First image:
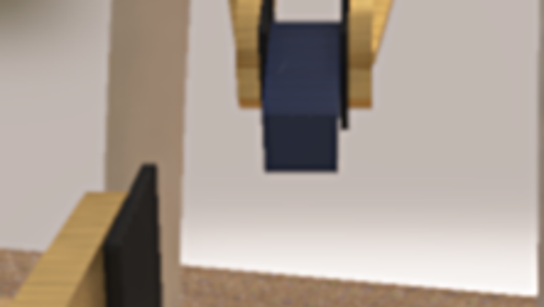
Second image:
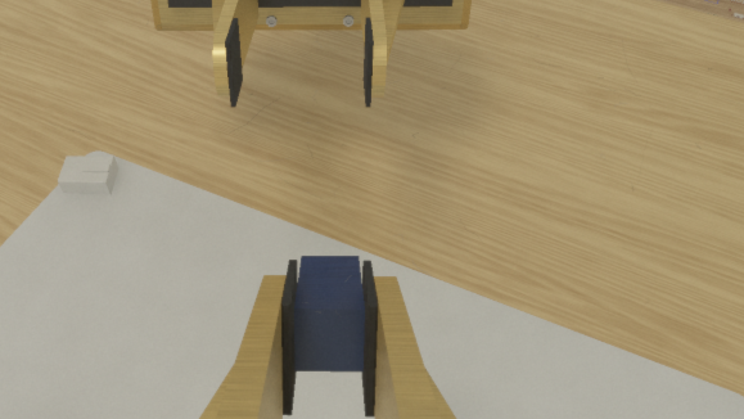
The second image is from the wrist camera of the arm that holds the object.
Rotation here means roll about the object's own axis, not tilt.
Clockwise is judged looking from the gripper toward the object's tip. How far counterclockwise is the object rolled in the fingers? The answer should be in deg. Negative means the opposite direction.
0
